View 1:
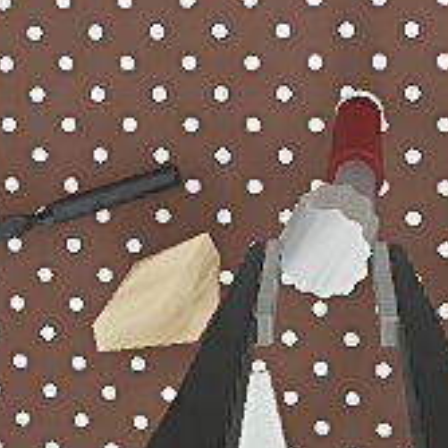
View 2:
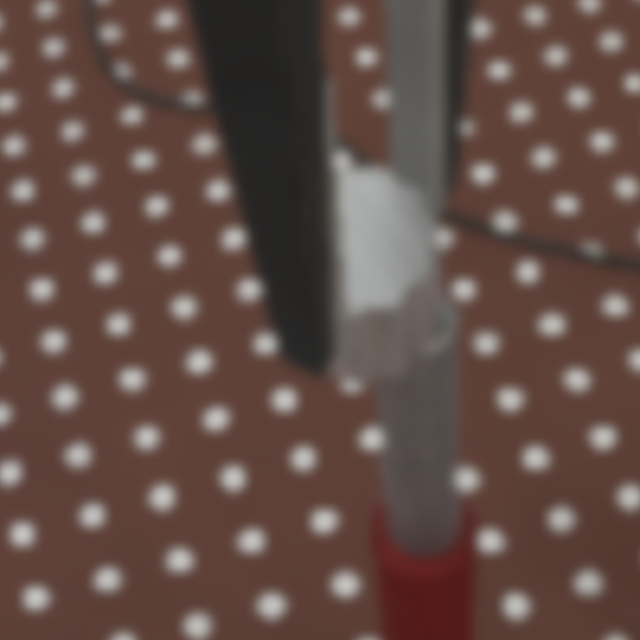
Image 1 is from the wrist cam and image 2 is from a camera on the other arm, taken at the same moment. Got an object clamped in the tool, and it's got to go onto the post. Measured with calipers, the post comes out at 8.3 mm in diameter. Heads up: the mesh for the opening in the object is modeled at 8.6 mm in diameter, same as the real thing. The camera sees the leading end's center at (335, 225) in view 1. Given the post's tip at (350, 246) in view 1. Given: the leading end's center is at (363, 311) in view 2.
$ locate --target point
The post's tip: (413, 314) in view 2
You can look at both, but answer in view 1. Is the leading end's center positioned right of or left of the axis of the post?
left
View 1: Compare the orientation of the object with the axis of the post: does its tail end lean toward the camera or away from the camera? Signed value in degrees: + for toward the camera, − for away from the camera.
-2.1
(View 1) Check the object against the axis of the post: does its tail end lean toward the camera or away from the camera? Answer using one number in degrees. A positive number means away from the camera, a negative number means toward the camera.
2.1
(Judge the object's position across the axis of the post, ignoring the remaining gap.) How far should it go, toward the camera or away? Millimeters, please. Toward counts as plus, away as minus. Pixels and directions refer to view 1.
-3.7 mm
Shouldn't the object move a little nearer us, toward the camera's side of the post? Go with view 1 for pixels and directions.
No
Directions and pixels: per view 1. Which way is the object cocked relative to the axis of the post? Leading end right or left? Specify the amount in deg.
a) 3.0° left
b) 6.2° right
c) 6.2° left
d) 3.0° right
b
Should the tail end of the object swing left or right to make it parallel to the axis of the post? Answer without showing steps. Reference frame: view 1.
right
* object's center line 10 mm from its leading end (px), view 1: (326, 245)
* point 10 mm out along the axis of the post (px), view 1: (349, 266)
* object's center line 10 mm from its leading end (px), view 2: (353, 257)
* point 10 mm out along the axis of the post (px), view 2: (411, 249)
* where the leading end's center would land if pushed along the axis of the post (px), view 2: (363, 317)
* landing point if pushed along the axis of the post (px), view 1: (335, 223)
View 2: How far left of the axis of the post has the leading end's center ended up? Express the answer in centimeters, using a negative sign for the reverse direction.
0.47
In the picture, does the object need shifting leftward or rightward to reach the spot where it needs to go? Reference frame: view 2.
It needs shifting rightward.
